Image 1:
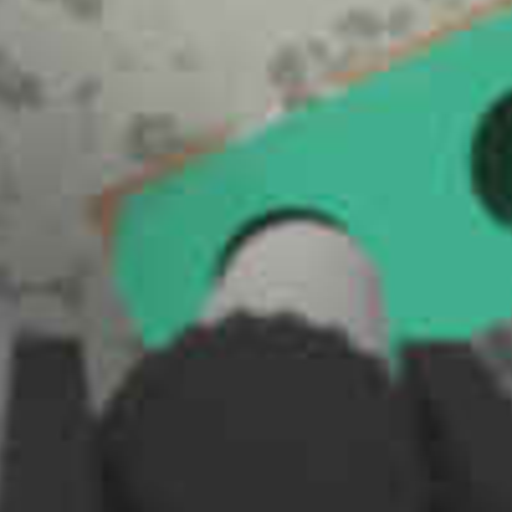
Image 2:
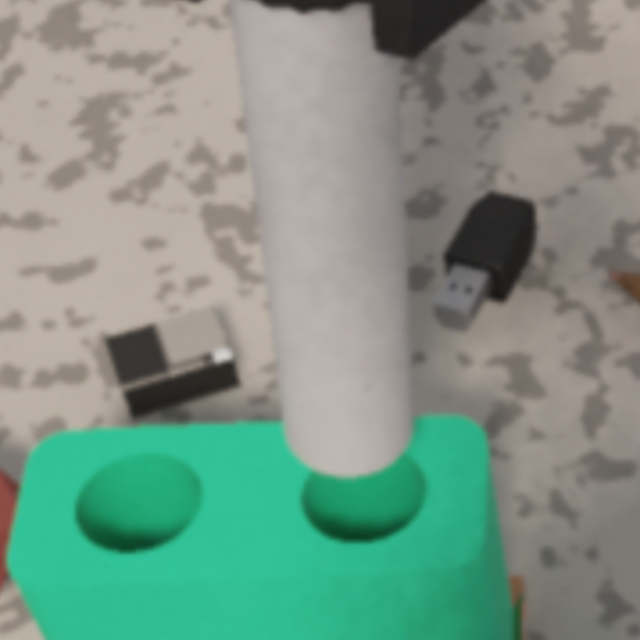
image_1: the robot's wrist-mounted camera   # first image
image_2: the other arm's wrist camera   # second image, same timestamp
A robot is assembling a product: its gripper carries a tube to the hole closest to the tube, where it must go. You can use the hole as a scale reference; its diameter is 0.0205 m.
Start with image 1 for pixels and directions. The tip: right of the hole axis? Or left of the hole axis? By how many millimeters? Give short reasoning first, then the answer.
Tip at (303, 304), hole at (292, 286)
Gap along the axis ≈ 16.5 mm
Pushed straight in, it lands at (292, 287)
Its miss has a component of 0.1 px left
Scale that way ≈ 7.79 px/mm
Offset = 0.1 / 7.79 = 0.0 mm
Answer: 0.0 mm

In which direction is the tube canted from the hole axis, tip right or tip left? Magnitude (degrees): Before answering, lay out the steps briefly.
Tip at (303, 304)
50 mm back along its center line: (286, 371)
If it were straight, that would be at (347, 373)
The difference has a component of 60.3 px left
At about 10.34 px/mm, that's 60.3 / 10.34 = 5.8 mm
Its tail end leans asin(5.8 / 50) = 7° that way, so its tip points right
Answer: right, 7°

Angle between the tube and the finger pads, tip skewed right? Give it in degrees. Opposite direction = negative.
10
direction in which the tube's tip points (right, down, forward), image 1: [0.15, -0.08, 0.99]
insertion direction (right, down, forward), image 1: [0.03, -0.08, 1.00]
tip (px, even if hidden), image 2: (349, 428)
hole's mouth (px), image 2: (364, 493)
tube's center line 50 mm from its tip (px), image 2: (331, 211)
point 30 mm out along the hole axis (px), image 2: (335, 372)
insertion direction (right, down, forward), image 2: [-0.03, 0.61, 0.79]
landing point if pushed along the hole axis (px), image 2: (364, 492)
